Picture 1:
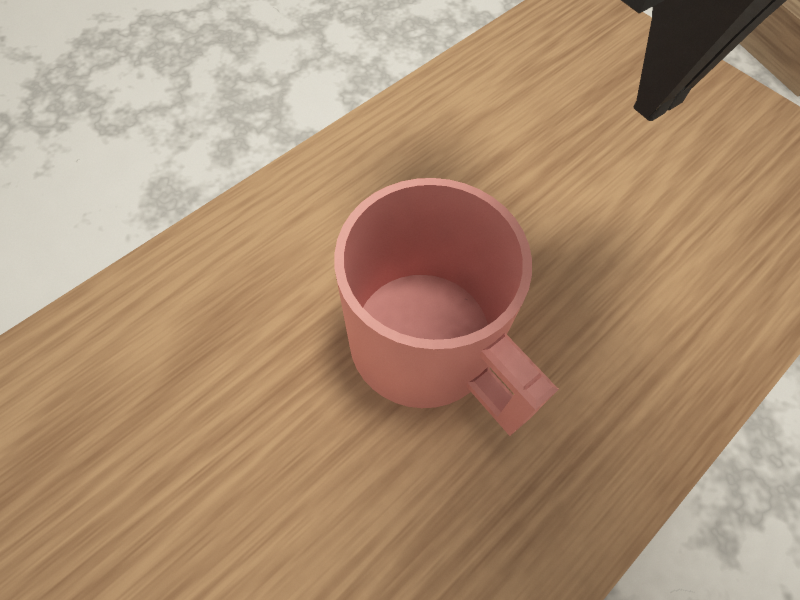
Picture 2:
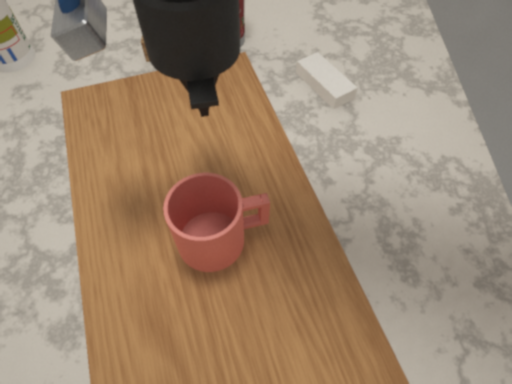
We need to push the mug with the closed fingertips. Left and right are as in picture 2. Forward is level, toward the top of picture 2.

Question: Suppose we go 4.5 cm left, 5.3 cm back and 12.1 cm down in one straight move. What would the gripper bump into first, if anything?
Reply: The mug
